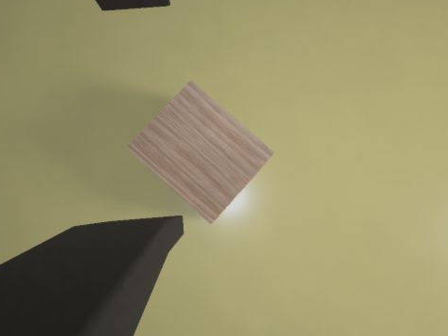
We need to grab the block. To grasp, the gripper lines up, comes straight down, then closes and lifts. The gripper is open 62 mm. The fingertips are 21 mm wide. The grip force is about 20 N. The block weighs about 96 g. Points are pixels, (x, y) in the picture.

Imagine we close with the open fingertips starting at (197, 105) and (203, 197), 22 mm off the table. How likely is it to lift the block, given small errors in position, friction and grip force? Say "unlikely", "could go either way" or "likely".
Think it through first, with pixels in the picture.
Way in: a finger hits the block at (191, 206).
Answer: unlikely
